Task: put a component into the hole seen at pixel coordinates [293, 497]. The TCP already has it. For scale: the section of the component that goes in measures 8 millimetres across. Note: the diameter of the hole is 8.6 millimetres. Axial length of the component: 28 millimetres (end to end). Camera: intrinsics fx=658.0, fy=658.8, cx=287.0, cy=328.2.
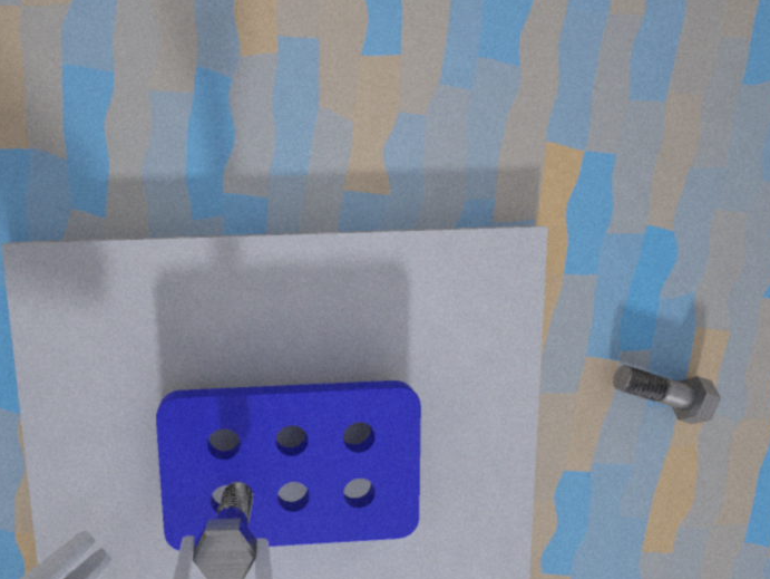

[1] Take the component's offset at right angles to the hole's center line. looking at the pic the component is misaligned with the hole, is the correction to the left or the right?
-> to the right
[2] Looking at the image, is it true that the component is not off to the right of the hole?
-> Yes
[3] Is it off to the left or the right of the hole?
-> left
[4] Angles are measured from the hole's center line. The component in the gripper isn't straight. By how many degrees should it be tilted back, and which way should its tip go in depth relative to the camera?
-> 2°, tip away from the camera
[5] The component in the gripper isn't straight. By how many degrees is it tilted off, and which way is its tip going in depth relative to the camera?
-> 2°, tip toward the camera
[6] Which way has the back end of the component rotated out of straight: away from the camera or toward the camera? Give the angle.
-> Away from the camera, 2°
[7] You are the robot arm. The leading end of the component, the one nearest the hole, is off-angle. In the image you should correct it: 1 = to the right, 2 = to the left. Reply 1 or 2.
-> 2
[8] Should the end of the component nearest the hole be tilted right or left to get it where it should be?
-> left
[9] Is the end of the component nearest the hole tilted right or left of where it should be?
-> right
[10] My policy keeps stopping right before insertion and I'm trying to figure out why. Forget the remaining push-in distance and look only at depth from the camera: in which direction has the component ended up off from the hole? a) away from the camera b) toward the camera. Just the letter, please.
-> b
